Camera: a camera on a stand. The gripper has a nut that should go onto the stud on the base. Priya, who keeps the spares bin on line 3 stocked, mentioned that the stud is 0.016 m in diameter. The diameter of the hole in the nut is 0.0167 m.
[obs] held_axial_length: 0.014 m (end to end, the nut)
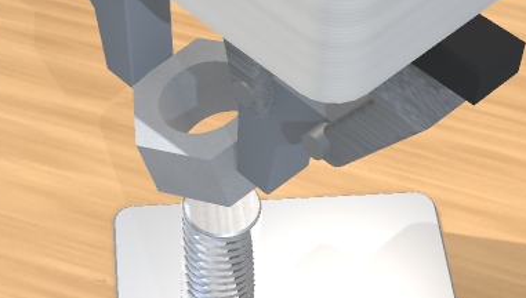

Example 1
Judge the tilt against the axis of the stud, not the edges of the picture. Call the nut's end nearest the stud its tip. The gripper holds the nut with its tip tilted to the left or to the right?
The tip is tilted to the right.
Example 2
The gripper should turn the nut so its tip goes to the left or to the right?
So the tip goes to the left.
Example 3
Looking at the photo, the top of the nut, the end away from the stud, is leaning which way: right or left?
left
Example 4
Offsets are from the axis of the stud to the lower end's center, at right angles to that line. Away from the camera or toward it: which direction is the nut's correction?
Toward the camera.
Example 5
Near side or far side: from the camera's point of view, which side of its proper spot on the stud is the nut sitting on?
Far side
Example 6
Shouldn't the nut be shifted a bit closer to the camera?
Yes
